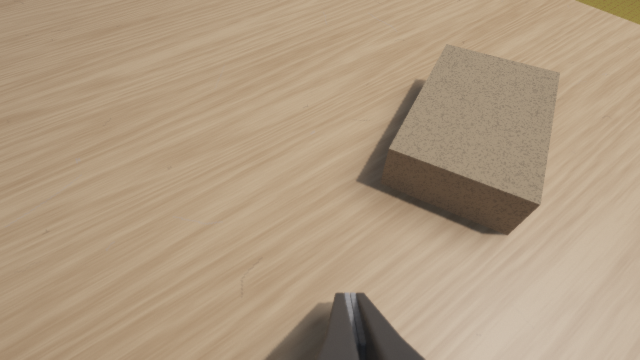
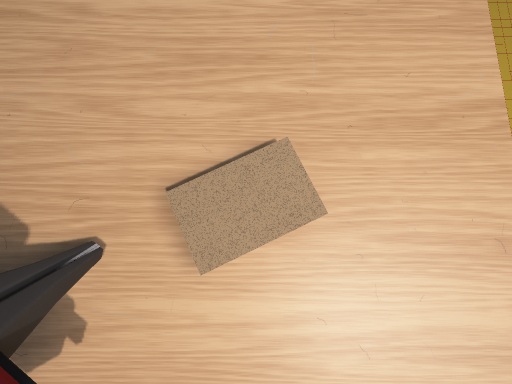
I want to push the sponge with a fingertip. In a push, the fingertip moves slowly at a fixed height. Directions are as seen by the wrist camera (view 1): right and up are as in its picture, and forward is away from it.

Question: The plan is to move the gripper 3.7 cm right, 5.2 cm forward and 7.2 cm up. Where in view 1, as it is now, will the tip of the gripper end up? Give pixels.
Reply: (408, 136)

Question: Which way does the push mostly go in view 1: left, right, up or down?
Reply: up

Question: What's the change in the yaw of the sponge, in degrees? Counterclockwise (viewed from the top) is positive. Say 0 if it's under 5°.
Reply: -18

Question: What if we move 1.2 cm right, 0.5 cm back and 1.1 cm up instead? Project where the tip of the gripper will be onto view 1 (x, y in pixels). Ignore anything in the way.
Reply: (385, 280)
